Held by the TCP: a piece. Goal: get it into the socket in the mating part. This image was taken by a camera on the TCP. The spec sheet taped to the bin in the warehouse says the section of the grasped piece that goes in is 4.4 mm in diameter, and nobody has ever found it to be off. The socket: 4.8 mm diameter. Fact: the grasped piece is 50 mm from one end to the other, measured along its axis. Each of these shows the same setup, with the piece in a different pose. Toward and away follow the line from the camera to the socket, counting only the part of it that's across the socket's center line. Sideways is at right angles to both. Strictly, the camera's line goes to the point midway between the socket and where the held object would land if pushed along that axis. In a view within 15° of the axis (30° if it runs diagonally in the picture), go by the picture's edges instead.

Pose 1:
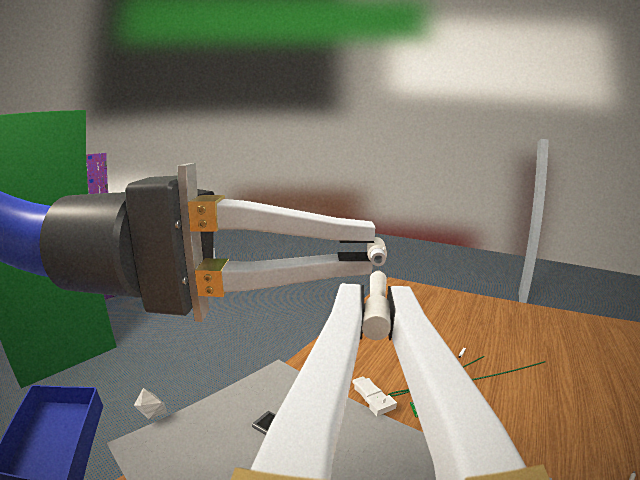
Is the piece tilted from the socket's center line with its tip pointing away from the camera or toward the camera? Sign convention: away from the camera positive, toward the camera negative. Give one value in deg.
3

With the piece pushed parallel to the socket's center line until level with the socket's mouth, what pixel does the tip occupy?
(375, 259)

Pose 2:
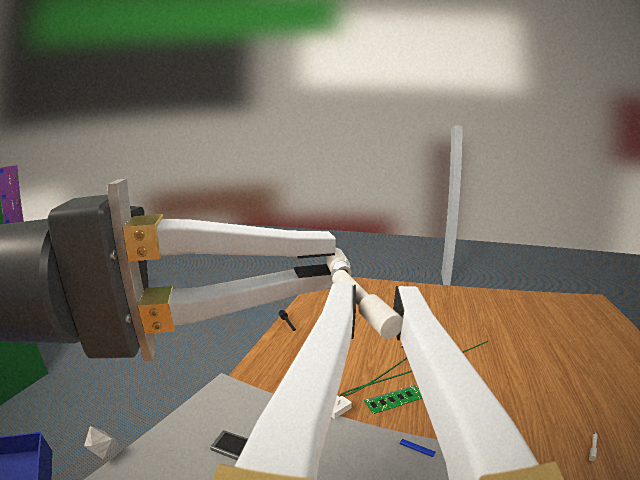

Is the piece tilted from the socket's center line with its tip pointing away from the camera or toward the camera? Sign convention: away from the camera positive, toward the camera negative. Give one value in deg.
-6

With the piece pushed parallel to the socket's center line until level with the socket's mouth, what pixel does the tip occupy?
(332, 267)

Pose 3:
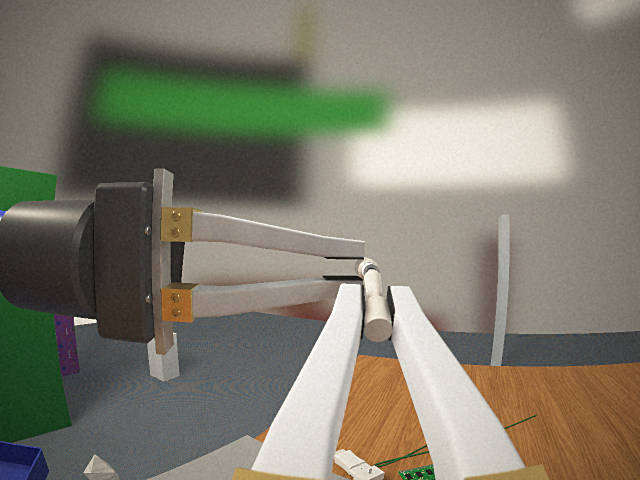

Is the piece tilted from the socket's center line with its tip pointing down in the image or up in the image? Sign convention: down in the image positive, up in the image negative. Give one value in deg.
-16

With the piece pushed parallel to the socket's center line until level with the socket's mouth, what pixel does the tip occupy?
(371, 272)

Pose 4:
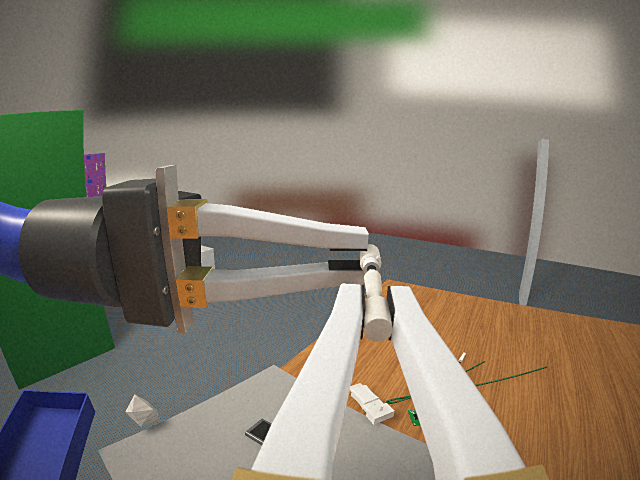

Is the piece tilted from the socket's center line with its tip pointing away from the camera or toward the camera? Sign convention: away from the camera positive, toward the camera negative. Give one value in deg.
0

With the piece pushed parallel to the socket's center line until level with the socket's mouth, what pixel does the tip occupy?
(371, 269)
